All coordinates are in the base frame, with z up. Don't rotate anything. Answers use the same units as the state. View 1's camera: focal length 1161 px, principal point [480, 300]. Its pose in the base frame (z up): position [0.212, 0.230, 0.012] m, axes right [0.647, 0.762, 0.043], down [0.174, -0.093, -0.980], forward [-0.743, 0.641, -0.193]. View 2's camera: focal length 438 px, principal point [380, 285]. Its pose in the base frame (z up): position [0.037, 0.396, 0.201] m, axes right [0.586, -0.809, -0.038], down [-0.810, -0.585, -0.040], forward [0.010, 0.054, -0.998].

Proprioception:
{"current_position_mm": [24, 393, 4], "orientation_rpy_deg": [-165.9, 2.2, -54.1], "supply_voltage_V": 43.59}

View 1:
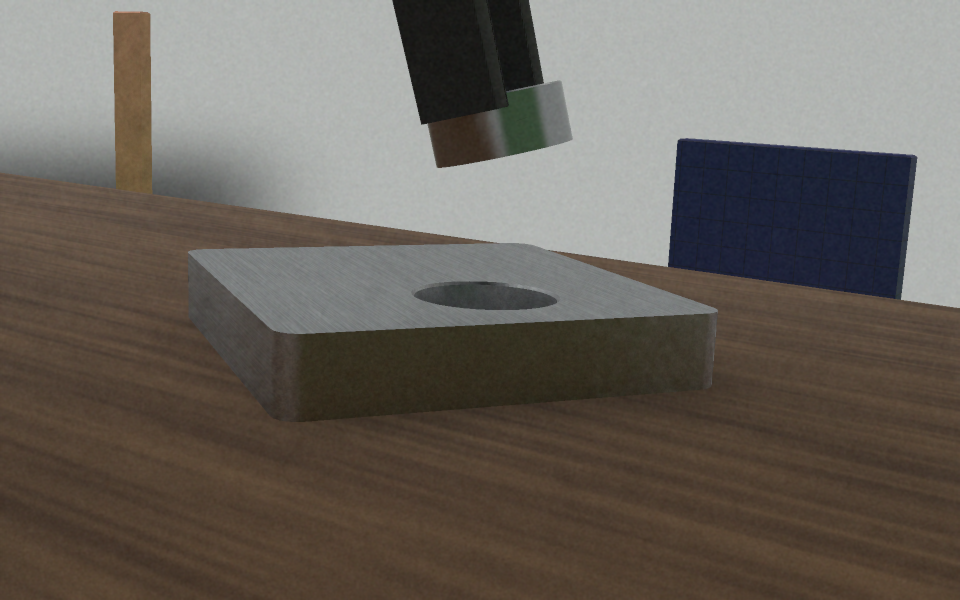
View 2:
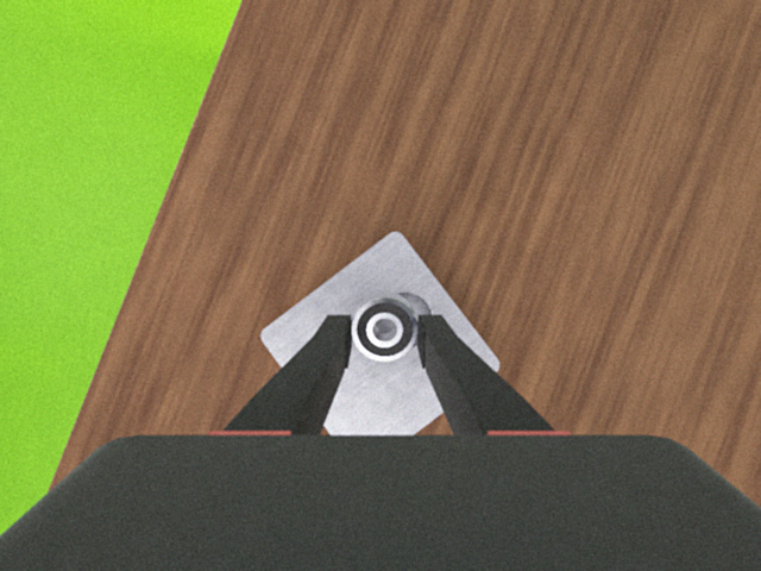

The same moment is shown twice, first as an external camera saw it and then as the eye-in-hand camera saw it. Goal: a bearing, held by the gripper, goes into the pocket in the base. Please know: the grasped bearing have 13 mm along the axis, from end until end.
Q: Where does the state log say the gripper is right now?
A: [24, 393, 4]
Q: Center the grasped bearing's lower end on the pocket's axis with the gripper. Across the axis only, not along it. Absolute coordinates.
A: [29, 385, 4]
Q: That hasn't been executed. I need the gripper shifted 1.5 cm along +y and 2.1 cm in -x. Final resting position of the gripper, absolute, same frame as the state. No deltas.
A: [3, 408, 4]
